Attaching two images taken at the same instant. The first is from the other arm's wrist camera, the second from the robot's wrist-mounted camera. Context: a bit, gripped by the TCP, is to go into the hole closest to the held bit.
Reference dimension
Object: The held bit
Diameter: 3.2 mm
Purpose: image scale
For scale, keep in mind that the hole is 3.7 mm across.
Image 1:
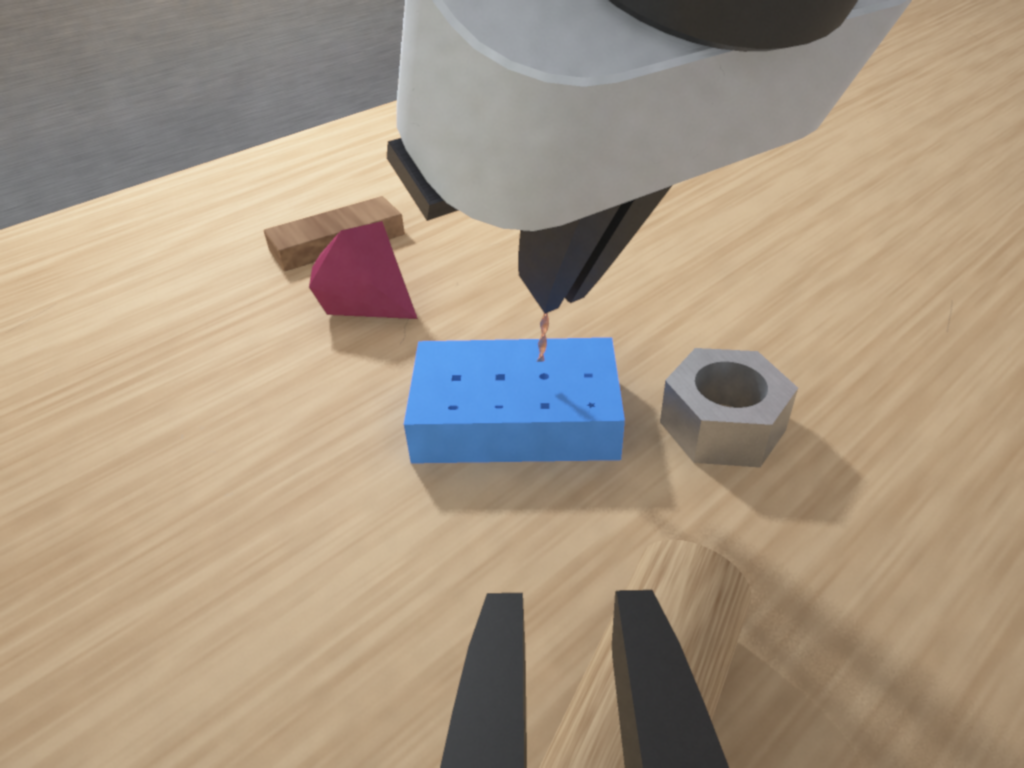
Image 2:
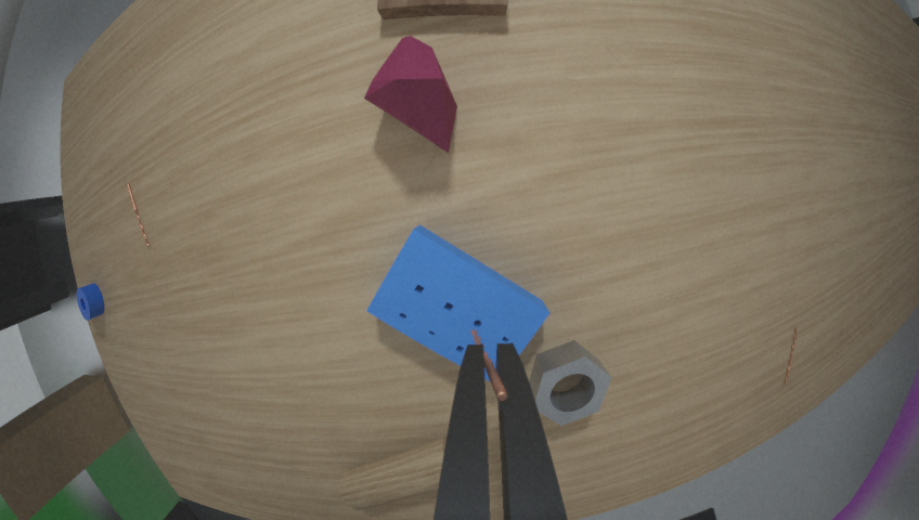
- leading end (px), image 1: (540, 360)
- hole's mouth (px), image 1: (544, 376)
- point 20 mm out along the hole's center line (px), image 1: (543, 331)
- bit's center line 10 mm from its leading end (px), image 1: (543, 336)
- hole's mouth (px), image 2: (477, 323)
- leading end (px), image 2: (474, 331)
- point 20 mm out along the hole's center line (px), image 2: (478, 342)
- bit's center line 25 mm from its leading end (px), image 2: (484, 355)
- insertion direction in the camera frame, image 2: [0.02, -0.18, 0.98]
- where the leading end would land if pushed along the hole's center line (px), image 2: (474, 324)
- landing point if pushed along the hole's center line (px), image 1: (540, 378)

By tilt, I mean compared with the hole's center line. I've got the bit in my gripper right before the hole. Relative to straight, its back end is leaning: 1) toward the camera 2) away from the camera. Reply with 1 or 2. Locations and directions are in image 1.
2

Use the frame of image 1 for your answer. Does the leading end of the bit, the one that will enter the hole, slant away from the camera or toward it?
toward

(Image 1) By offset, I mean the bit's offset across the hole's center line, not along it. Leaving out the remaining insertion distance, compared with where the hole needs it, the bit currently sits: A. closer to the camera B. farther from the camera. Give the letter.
A

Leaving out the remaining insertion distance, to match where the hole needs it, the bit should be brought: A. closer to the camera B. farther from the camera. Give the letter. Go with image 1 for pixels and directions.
B

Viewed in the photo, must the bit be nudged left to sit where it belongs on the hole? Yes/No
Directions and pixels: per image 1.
No

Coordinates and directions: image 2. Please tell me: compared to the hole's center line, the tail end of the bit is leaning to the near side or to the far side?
near side

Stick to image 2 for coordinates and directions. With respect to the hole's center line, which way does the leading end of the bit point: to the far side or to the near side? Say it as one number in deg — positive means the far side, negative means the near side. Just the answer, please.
2
